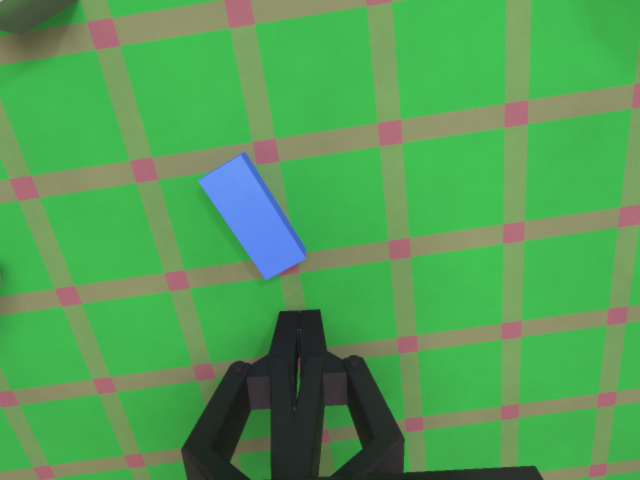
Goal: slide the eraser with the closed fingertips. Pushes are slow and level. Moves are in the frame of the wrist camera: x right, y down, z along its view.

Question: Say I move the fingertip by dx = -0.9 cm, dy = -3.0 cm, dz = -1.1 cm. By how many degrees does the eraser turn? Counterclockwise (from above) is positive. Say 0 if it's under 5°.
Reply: 0
